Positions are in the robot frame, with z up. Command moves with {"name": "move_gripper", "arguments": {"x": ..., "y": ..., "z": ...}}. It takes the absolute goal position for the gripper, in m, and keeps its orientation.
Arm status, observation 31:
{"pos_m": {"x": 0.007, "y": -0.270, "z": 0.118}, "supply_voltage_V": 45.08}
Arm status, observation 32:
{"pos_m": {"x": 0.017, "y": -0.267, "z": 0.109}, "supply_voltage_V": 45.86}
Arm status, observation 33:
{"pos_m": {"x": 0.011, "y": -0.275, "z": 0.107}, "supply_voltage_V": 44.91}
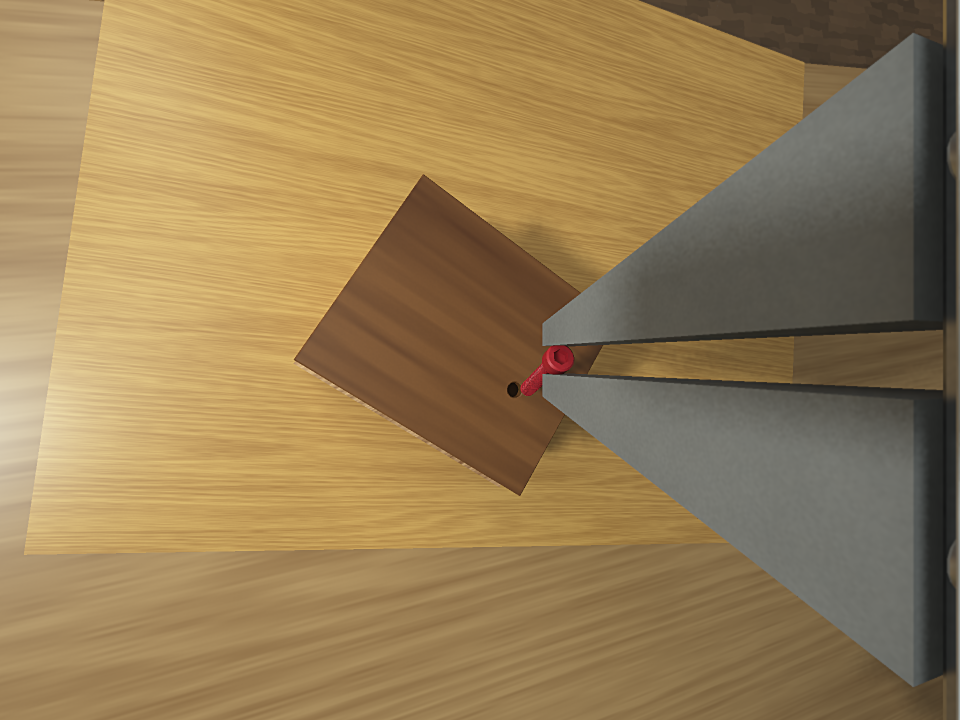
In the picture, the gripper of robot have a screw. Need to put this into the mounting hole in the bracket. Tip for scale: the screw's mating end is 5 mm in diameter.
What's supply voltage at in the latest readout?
44.91 V
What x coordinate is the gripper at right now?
0.011 m
